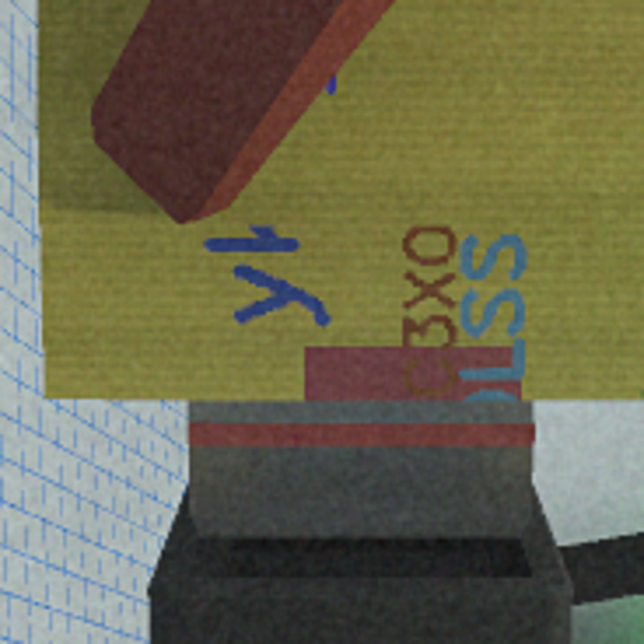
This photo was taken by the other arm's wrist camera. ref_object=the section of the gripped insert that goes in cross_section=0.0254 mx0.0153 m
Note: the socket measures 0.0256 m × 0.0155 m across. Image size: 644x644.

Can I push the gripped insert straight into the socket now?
Yes. It's lined up and straight, so guide it straight in.
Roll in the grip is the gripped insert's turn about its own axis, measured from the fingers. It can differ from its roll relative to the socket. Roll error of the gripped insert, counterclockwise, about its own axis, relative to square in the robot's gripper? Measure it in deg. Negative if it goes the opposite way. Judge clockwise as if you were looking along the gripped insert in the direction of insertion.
21
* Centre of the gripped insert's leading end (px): [360, 468]
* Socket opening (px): [360, 500]
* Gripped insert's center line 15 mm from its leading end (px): [360, 181]
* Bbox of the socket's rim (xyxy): [188, 441, 532, 576]
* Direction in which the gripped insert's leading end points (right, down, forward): [0.00, 0.99, 0.14]
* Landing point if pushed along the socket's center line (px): [360, 500]
